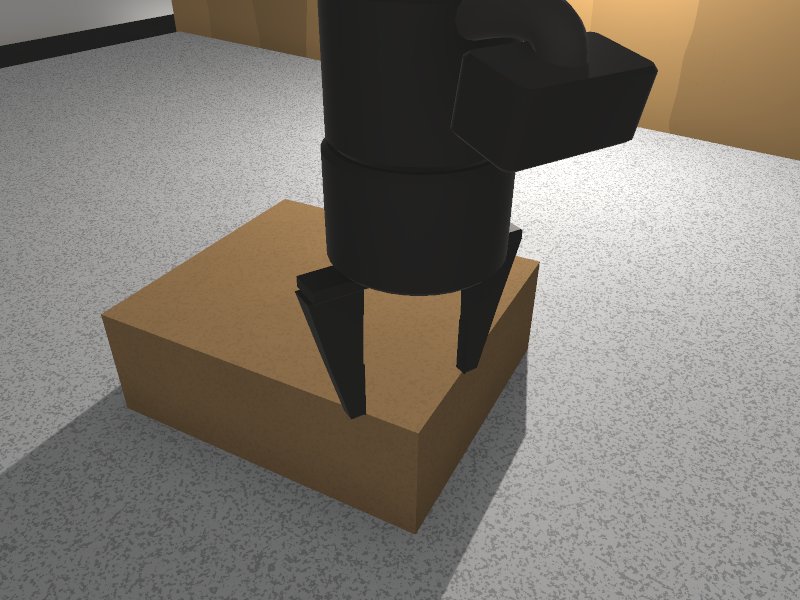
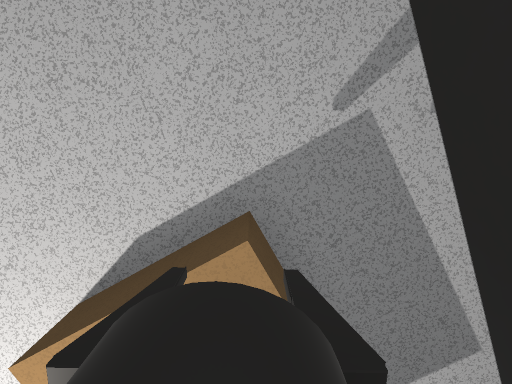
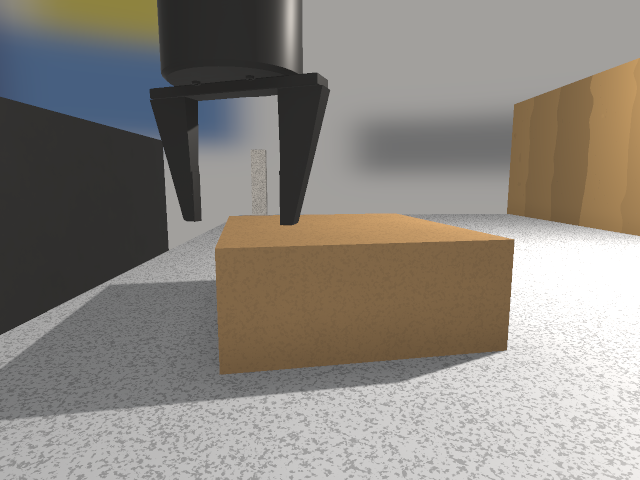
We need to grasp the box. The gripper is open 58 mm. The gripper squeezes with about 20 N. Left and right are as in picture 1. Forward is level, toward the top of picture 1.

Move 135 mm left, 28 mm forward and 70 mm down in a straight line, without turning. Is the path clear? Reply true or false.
false
